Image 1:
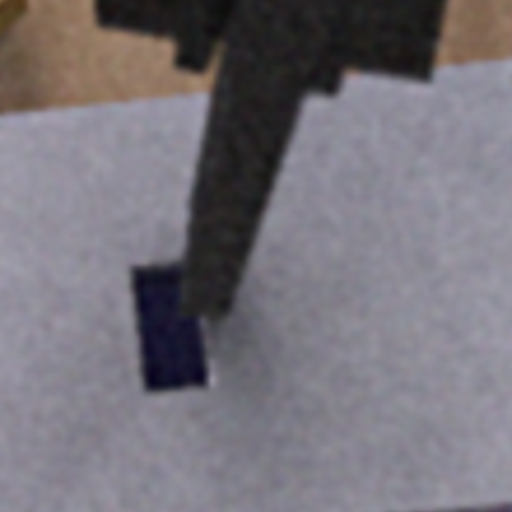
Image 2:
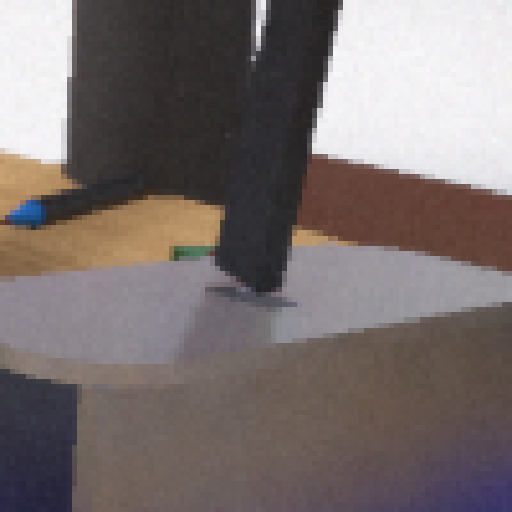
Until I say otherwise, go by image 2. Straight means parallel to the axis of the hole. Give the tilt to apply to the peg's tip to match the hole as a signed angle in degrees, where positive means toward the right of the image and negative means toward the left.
+7.1°
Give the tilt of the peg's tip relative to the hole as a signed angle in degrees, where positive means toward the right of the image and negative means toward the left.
-7.1°
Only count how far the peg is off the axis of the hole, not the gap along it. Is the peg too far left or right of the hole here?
left
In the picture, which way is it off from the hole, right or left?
left
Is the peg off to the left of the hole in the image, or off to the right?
It's off to the left.
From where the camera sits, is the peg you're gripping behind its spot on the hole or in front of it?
Behind
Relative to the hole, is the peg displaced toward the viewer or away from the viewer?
Away from the viewer
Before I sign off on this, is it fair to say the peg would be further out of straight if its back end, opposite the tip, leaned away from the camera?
No
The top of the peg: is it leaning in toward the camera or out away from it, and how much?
In toward the camera, 3.8 degrees
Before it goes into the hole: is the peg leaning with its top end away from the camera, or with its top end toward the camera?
toward
